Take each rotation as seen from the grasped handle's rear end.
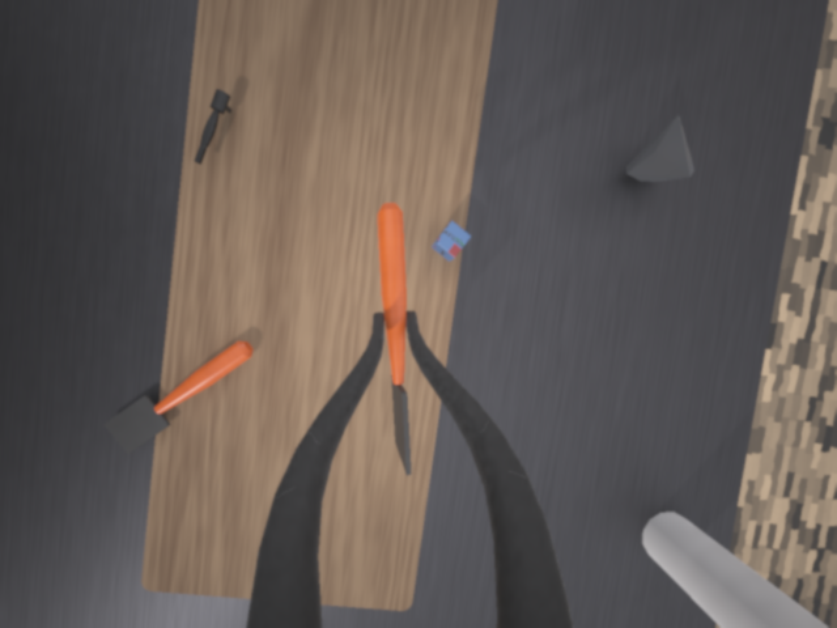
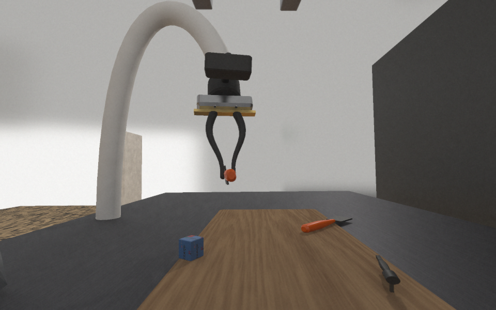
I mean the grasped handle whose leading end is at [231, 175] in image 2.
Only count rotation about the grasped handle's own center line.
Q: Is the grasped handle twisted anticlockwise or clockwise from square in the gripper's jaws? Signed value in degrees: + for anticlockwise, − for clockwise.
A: -10.0
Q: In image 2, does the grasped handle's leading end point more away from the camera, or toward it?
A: toward
